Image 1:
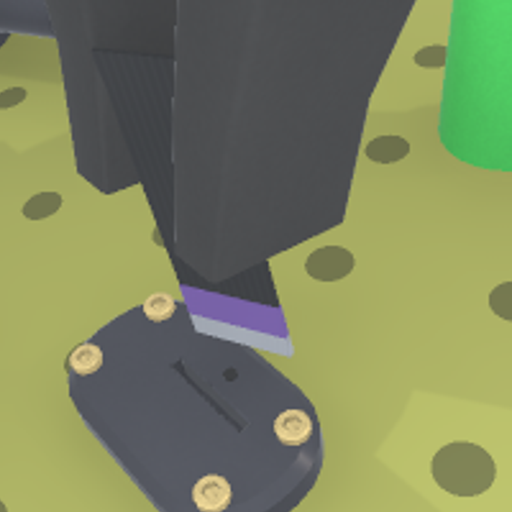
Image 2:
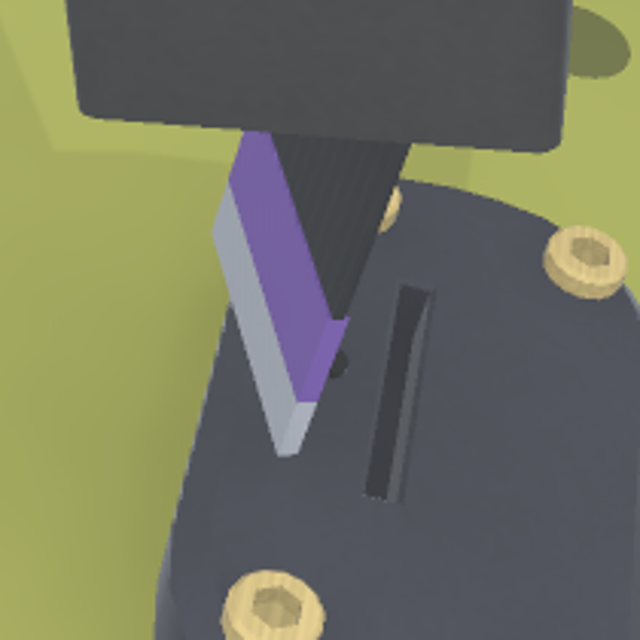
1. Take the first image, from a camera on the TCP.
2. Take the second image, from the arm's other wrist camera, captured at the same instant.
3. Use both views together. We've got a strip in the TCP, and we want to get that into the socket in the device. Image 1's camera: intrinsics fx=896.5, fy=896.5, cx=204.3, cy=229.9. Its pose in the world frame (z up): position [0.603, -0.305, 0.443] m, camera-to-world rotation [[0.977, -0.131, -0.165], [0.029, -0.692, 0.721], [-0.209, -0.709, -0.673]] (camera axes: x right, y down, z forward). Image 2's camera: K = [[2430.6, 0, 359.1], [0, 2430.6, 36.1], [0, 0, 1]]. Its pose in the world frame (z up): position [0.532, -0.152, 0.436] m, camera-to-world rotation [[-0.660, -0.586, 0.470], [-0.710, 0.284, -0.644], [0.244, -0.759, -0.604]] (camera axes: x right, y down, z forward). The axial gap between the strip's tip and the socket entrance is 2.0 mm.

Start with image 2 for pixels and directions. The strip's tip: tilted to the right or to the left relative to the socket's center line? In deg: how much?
1° left
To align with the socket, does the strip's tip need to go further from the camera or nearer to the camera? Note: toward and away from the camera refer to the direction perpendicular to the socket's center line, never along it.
further
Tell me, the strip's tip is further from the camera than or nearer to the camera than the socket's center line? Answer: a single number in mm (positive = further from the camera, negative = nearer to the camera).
-2.5
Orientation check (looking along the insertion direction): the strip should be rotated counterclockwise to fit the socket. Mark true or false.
False
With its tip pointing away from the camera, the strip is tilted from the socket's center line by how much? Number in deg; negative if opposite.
1
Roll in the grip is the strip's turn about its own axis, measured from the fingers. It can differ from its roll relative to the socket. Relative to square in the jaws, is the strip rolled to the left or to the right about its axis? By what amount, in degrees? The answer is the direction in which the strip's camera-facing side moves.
24° right
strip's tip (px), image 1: (243, 341)
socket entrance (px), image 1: (208, 392)
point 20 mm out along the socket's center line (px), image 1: (175, 296)
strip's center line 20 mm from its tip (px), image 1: (210, 241)
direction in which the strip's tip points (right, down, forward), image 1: [0.24, 0.71, 0.66]
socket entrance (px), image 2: (400, 384)
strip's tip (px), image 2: (252, 338)
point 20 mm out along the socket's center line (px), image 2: (506, 103)
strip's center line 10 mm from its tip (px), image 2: (299, 203)
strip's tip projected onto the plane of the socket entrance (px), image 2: (244, 365)
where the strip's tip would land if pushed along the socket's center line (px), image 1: (246, 350)
